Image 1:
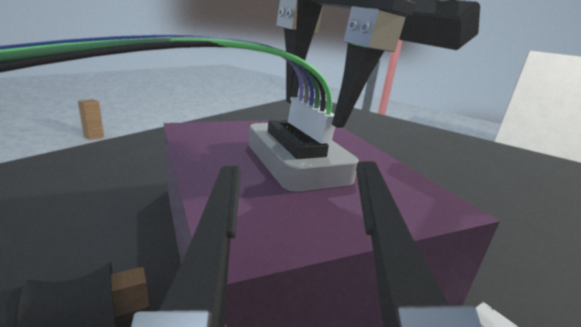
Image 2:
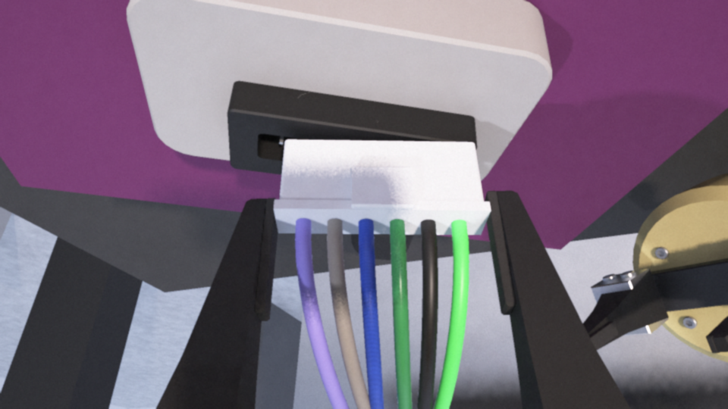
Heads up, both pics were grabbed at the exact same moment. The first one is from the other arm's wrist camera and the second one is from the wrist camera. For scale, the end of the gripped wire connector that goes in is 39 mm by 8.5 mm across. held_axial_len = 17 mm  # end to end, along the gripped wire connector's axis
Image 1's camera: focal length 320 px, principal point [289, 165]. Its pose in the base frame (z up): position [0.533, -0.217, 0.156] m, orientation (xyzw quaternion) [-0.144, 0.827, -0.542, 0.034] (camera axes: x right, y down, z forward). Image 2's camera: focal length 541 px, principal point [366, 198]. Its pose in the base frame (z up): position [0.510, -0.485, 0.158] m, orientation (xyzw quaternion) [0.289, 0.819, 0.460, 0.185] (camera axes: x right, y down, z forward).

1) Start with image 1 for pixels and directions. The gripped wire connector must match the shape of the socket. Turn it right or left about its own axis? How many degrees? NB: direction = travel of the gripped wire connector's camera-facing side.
8.5° left
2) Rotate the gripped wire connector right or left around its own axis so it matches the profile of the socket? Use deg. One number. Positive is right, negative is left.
-8.5
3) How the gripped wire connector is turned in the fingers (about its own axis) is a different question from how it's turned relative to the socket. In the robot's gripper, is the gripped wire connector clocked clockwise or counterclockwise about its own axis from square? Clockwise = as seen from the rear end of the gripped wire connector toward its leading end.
Clockwise
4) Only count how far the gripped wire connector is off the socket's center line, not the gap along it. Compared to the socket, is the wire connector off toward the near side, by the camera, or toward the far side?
Toward the near side, 2.4 mm.
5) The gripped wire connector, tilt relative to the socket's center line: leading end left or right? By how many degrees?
4.5° left
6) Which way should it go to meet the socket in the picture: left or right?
Left
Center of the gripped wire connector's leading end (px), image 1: [308, 131]
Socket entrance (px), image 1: [296, 131]
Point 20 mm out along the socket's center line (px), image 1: [299, 101]
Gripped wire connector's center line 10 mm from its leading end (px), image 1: [311, 117]
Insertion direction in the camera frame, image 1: [-0.10, 0.91, 0.41]
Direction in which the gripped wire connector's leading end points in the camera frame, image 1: [-0.18, 0.89, 0.41]
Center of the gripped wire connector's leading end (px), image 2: [379, 153]
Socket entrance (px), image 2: [349, 158]
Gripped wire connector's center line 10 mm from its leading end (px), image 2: [380, 191]
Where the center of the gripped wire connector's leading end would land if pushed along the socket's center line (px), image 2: [379, 146]
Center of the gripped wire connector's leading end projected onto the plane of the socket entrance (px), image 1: [307, 134]
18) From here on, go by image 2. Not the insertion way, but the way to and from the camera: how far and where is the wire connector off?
4.7 mm too close to the camera
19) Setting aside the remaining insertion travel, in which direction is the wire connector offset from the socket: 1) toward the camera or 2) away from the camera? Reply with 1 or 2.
1
